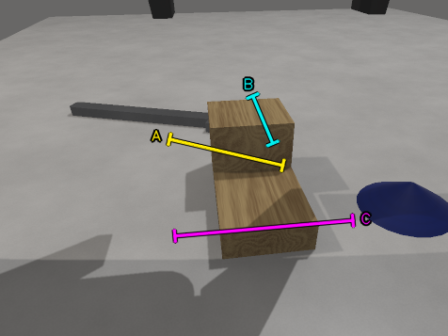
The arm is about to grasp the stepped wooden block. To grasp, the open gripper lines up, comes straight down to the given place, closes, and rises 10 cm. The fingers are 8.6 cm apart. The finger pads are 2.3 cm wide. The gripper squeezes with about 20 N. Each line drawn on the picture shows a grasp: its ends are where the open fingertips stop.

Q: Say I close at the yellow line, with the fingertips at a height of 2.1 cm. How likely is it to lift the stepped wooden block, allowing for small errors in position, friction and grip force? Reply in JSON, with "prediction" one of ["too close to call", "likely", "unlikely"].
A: {"prediction": "unlikely"}
